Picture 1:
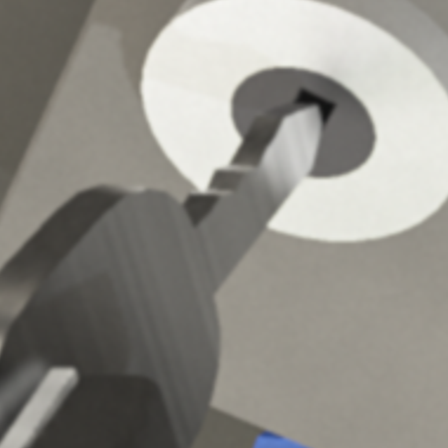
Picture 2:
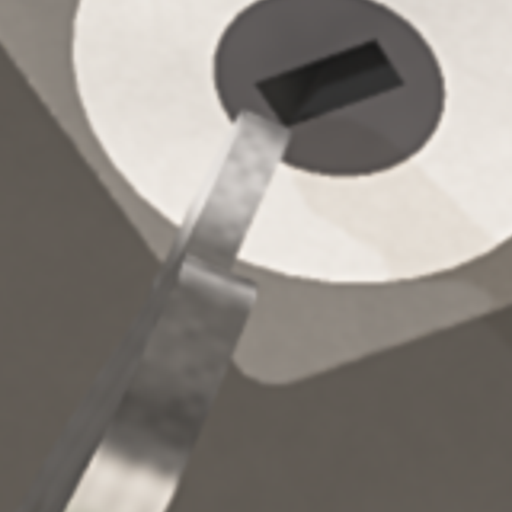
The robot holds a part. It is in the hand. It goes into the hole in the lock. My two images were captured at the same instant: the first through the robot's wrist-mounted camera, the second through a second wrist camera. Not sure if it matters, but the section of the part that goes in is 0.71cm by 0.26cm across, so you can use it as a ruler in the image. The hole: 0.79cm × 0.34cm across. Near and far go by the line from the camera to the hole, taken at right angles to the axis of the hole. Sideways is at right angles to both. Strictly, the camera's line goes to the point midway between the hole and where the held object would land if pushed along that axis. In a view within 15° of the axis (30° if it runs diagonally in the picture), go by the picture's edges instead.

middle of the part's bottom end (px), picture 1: (305, 114)
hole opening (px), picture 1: (303, 123)
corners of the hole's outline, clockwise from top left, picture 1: (301, 86), (337, 104), (305, 159), (270, 142)
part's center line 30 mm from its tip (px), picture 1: (102, 365)
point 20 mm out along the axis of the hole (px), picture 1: (203, 287)
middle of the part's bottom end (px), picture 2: (257, 131)
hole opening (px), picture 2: (330, 83)
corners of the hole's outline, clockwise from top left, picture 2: (253, 82), (375, 38), (405, 84), (285, 128)
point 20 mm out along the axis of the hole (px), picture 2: (208, 284)
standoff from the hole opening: 2.6 mm
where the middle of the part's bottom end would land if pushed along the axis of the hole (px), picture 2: (272, 107)
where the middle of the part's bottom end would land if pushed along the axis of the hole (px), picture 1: (317, 95)

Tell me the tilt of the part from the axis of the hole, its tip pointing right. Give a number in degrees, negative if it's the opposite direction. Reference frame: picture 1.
6

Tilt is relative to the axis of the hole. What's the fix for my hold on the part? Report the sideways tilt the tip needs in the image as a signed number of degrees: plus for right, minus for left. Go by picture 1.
-6°

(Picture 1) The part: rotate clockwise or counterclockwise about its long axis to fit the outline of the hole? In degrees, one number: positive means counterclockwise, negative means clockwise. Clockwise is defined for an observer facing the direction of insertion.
-33

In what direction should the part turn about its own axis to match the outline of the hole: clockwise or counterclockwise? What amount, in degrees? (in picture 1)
clockwise, 33°

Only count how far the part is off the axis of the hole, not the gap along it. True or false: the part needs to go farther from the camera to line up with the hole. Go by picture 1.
True

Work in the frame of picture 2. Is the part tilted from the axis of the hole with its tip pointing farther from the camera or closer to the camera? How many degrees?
closer, 3°
